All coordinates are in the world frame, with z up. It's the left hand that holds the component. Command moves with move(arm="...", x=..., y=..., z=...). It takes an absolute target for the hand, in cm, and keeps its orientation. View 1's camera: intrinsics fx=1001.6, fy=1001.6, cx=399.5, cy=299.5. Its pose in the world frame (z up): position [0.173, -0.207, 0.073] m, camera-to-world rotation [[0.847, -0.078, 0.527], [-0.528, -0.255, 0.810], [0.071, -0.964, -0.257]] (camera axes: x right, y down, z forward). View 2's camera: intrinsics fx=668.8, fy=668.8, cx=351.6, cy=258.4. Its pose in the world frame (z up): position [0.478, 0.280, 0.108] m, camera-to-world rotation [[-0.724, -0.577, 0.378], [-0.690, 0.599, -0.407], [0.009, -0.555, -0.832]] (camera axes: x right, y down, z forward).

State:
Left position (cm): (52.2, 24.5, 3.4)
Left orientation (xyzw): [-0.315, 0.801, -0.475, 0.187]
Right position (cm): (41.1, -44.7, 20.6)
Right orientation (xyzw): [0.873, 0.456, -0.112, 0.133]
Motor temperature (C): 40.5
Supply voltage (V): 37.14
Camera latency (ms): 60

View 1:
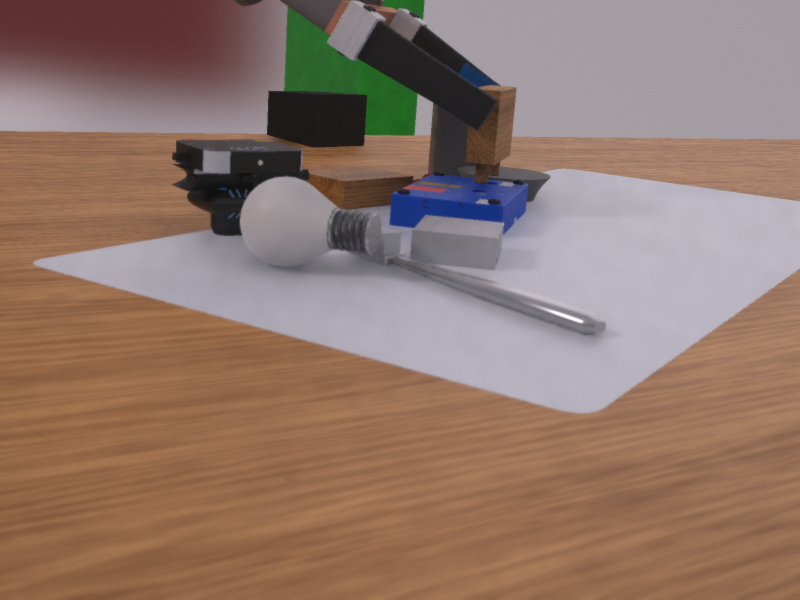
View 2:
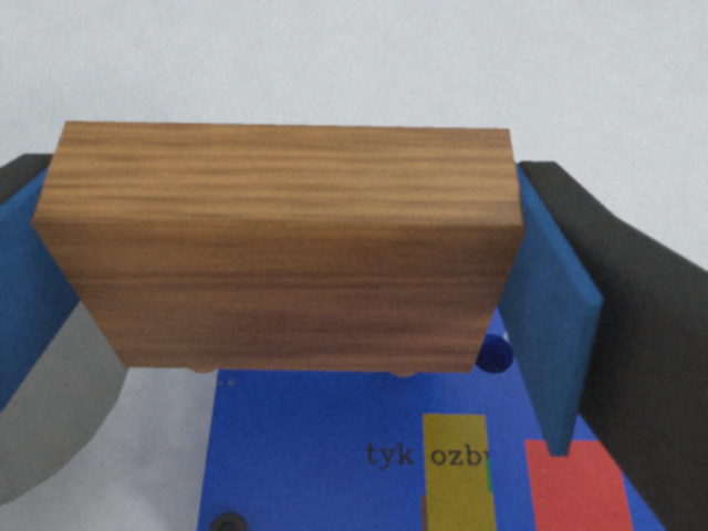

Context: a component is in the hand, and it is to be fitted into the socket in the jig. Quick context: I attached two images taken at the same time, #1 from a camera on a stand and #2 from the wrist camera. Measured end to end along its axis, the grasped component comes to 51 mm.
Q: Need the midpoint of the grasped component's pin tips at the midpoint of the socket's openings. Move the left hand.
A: move(arm="left", x=51.1, y=23.2, z=3.2)

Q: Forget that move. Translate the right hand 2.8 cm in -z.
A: move(arm="right", x=41.1, y=-44.7, z=17.8)
